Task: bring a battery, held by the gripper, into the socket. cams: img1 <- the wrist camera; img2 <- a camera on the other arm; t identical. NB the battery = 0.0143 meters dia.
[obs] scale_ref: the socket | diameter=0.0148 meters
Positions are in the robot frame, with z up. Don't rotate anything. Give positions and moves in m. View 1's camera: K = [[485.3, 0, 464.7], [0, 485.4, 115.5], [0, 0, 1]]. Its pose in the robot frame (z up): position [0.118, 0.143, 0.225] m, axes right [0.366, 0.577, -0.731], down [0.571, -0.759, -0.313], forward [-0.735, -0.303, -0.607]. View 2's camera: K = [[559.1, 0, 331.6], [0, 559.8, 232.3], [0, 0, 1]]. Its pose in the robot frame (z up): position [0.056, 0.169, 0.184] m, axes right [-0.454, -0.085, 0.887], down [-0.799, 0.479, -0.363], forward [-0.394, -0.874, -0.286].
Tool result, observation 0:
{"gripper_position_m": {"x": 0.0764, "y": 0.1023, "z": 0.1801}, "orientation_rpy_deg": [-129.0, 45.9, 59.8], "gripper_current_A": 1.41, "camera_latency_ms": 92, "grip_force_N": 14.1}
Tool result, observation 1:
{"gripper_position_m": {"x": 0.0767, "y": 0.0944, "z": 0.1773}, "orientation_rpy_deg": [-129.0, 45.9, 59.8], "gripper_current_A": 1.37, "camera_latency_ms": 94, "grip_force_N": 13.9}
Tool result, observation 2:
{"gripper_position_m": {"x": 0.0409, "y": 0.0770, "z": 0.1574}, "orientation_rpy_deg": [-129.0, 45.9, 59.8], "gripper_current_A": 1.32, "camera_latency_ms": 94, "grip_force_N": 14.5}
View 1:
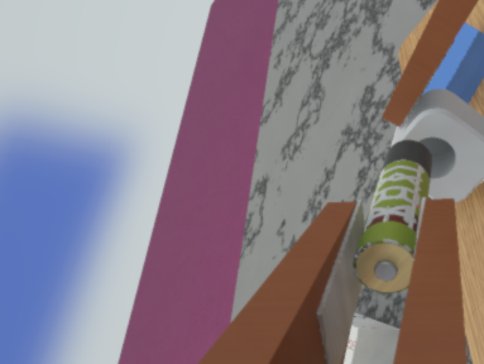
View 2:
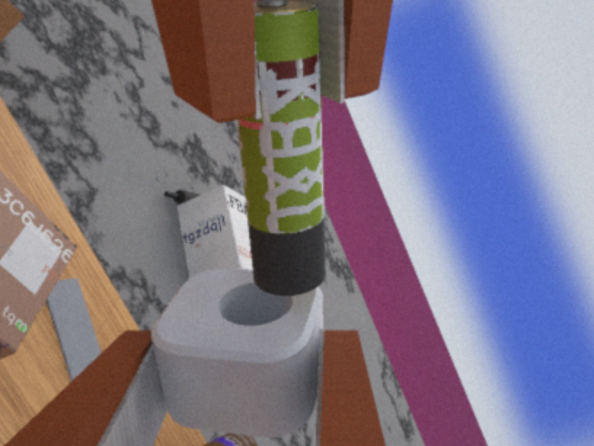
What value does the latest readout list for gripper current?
1.32 A

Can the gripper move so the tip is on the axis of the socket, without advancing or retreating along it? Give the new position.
{"x": 0.0439, "y": 0.0796, "z": 0.1513}
